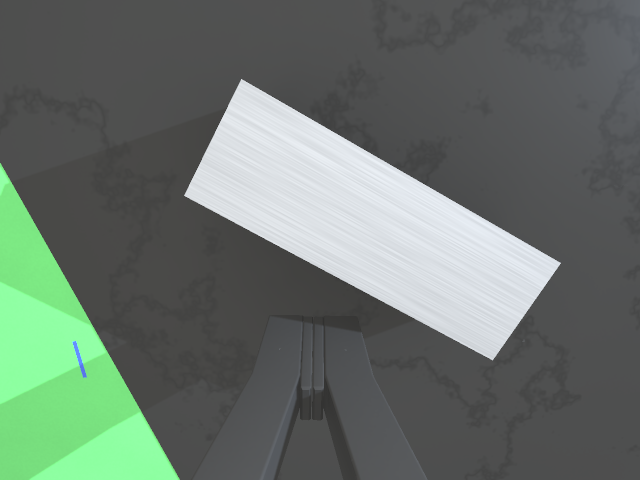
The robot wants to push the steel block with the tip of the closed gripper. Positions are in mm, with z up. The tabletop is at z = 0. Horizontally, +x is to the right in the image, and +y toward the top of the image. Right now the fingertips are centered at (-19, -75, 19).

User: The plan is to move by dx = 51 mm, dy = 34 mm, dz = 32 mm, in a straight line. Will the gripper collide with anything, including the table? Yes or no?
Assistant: Yes

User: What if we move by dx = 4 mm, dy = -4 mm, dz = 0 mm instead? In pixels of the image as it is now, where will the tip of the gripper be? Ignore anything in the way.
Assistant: (327, 347)

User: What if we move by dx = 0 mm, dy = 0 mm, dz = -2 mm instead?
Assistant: (313, 328)
